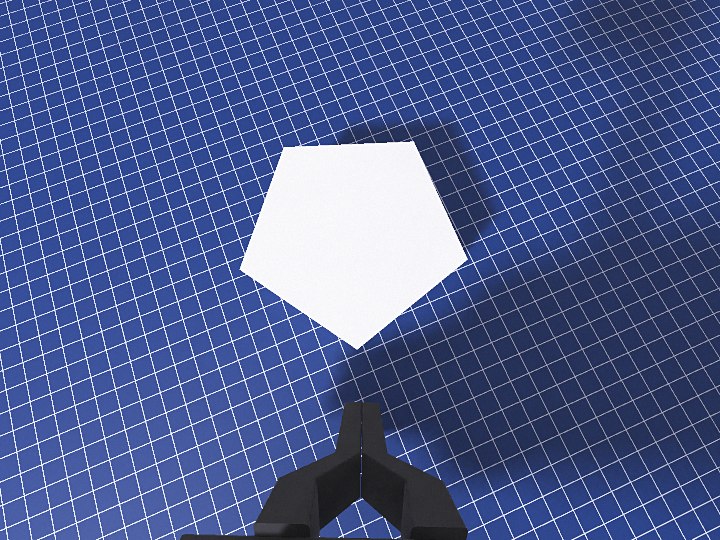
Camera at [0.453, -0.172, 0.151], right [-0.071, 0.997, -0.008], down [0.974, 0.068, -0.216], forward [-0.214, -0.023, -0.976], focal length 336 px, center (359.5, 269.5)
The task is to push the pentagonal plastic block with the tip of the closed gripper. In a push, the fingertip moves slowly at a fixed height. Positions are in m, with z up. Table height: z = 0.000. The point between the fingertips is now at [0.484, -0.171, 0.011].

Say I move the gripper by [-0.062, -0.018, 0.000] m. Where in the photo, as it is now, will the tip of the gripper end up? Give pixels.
[330, 266]

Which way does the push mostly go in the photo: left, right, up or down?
up

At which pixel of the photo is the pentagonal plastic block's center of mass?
[353, 242]

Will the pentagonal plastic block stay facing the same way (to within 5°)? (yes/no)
no

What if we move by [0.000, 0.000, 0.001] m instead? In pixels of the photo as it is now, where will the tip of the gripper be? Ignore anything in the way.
[361, 424]

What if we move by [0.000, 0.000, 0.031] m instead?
[361, 448]
